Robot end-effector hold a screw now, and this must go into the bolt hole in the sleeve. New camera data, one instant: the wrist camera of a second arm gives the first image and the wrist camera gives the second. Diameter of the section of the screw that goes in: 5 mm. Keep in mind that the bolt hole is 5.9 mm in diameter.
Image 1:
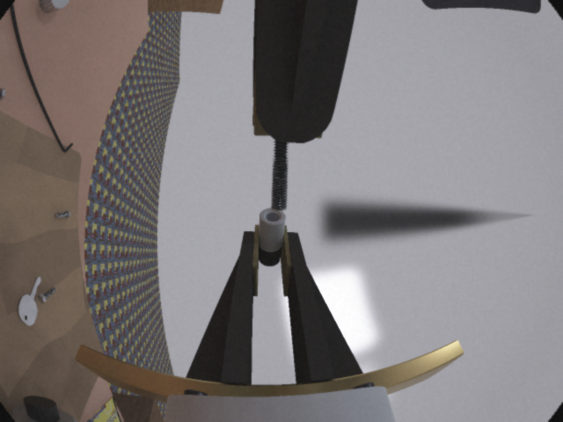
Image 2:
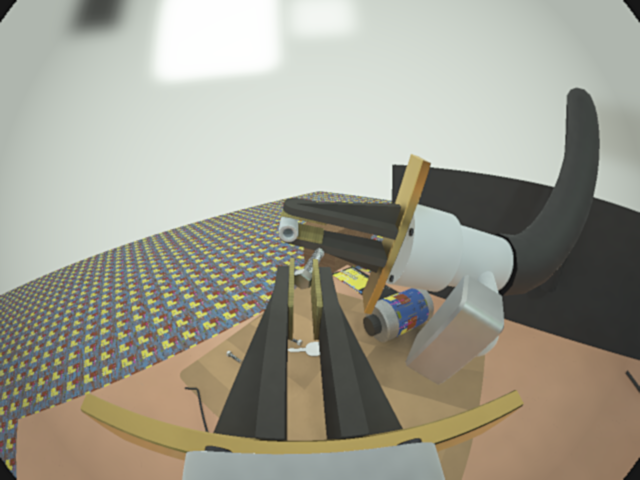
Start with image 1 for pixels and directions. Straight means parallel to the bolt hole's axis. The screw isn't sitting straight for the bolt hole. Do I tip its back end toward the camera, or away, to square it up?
Toward
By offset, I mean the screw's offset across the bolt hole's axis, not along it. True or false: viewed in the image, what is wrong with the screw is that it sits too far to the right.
True
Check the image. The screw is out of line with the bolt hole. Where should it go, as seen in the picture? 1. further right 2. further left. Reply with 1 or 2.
2
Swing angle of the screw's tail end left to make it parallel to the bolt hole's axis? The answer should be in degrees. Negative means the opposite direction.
-4
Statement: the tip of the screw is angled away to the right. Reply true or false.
true
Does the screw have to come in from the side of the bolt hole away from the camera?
No
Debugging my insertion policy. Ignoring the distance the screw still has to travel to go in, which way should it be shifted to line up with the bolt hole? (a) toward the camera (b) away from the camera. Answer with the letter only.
b
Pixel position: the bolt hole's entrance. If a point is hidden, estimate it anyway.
[272, 215]
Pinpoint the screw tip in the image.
[278, 208]
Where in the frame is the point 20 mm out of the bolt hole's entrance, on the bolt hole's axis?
[276, 172]
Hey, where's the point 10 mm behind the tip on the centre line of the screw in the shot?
[279, 176]
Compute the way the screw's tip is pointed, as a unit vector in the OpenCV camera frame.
[-0.04, 0.96, 0.29]
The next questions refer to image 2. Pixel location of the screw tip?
[319, 252]
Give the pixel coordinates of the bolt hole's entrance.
[288, 233]
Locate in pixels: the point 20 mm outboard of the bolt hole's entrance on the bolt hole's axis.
[286, 252]
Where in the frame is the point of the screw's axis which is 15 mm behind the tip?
[310, 267]
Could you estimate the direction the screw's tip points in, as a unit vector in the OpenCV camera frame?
[0.29, -0.44, 0.85]
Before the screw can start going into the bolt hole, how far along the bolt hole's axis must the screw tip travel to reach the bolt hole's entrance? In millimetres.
16.5 mm
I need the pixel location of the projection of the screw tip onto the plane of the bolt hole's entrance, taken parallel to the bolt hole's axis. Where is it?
[317, 237]
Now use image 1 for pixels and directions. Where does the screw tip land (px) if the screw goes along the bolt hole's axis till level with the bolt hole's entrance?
[275, 245]
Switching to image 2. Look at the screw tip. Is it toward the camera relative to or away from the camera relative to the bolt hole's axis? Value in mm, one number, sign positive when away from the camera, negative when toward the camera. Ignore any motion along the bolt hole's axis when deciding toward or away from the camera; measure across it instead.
+2.5
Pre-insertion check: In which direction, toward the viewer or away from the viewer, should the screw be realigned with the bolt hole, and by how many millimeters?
Toward the viewer, 2.5 mm
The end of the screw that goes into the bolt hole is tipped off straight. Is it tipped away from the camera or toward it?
away
